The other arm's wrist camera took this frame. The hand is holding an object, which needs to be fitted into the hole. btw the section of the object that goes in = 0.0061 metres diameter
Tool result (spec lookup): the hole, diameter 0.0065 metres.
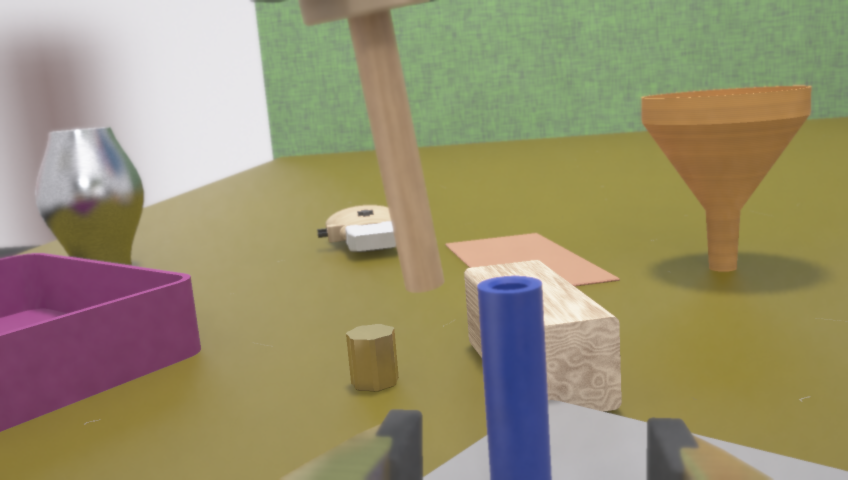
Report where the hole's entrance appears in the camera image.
[509, 284]
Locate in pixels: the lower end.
[424, 284]
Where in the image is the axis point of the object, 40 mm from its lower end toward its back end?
[369, 19]
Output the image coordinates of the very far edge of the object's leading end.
[425, 277]
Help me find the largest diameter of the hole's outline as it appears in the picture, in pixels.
37 px
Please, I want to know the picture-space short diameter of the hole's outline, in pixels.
10 px
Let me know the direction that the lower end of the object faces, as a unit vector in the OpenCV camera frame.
[0.19, 0.94, 0.30]
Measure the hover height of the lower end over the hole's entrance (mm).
5.1 mm
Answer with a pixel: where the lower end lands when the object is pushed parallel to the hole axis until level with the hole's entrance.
[427, 315]
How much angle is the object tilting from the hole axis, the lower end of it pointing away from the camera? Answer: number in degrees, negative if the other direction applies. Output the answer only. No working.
6.1
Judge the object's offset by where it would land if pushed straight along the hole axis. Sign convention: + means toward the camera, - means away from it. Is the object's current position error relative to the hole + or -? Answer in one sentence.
The error is +.
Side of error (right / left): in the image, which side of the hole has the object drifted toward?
Left
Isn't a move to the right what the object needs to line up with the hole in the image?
Yes
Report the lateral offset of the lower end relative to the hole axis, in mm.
20.7 mm
